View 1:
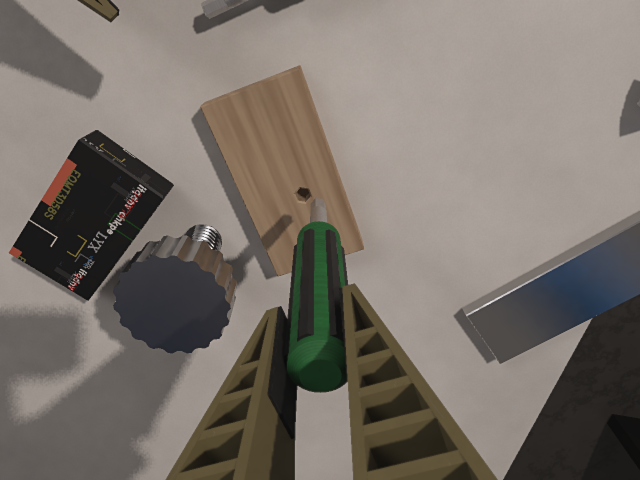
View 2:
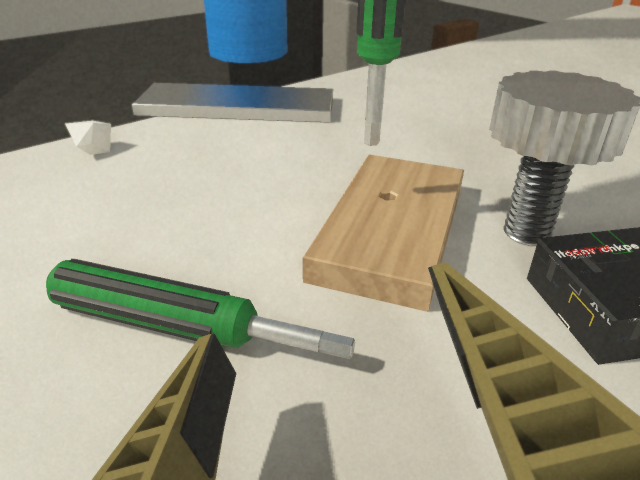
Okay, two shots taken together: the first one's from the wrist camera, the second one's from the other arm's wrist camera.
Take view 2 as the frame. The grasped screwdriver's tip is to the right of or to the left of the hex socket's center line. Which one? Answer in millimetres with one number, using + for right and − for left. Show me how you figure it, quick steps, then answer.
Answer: Leading end at (371, 143), hex socket at (388, 195)
Gap along the axis ≈ 23.9 mm
Pushed straight in, it lands at (368, 194)
Its miss has a component of 20.2 px left
Scale that way ≈ 2.33 px/mm
Offset = 20.2 / 2.33 = 8.7 mm
Answer: -8.7

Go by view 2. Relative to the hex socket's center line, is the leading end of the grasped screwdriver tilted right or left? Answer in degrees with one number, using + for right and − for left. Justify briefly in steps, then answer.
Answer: Leading end at (371, 143)
50 mm back along its center line: (381, 11)
If it were straight, that would be at (381, 11)
The difference has a component of 0.0 px left
At about 2.85 px/mm, that's 0.0 / 2.85 = 0.0 mm
Its rear end leans asin(0.0 / 50) = 0° that way
Answer: 0
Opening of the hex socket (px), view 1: (302, 195)
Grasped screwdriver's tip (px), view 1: (318, 204)
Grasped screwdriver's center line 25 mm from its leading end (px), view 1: (318, 228)
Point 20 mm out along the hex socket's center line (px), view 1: (301, 211)
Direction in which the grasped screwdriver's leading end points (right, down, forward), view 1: [0.01, -0.44, 0.90]
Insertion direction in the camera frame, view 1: [0.01, -0.44, 0.90]
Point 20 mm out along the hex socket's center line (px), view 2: (392, 152)
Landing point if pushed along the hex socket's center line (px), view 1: (318, 185)

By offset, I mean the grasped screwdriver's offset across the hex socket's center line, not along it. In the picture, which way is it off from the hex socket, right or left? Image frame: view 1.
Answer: right

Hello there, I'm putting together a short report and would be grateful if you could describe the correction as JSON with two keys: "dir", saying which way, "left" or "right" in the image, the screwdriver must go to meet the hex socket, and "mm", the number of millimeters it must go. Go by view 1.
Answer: {"dir": "left", "mm": 7.0}

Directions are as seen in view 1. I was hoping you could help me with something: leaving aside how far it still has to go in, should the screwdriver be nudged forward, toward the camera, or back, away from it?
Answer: back
